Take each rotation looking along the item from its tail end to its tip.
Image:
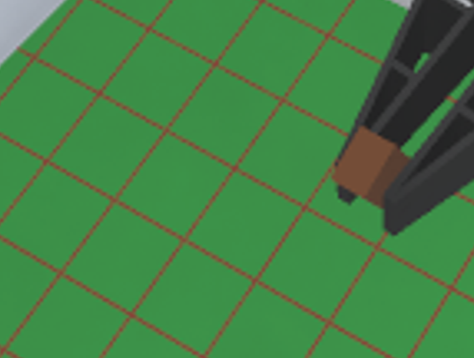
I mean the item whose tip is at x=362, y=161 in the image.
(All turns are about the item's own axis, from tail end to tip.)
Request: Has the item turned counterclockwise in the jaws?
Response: no
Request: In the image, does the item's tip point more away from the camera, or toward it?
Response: toward
